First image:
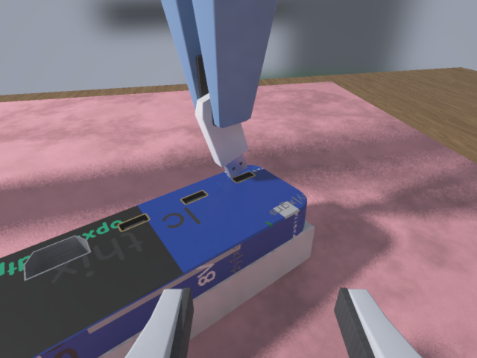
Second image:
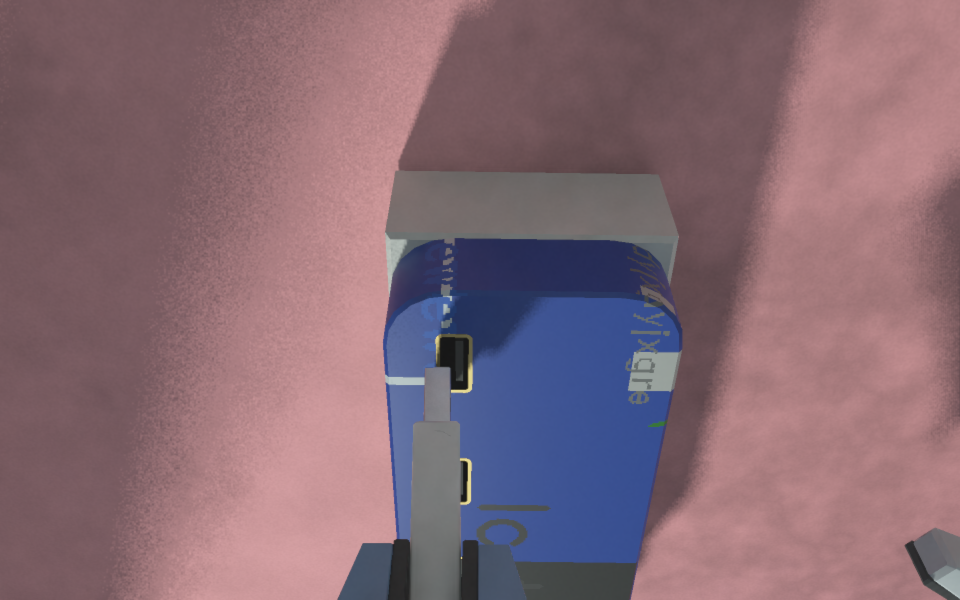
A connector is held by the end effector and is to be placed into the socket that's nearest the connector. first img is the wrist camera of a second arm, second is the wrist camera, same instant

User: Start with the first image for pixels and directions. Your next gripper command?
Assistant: Swing the connector's tail end 13.0° right and 11.6° to the far side, pivoting on its tip. Move the connector 3.3 mm right and 1.1 mm to the near side. Then guide it straight in.
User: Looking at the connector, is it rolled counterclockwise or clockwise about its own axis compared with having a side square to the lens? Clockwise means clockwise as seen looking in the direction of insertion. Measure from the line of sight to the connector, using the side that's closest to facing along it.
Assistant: counterclockwise
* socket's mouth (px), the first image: (243, 177)
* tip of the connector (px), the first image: (237, 171)
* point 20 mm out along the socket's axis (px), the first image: (242, 145)
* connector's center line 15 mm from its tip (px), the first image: (230, 151)
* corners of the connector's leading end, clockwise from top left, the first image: (227, 175), (243, 164), (247, 167), (231, 179)
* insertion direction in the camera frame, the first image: [0.03, 0.84, 0.53]
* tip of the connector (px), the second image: (438, 383)
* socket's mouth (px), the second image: (454, 364)
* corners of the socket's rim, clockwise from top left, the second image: (439, 336), (468, 337), (468, 389), (440, 389)
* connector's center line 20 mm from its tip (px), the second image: (437, 488)
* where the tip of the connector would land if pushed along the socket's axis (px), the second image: (438, 372)
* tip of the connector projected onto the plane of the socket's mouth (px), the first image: (237, 176)
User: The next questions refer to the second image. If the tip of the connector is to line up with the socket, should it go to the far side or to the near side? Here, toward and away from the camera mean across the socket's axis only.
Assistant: near side
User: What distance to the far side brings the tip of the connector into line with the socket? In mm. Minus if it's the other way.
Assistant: -2.1
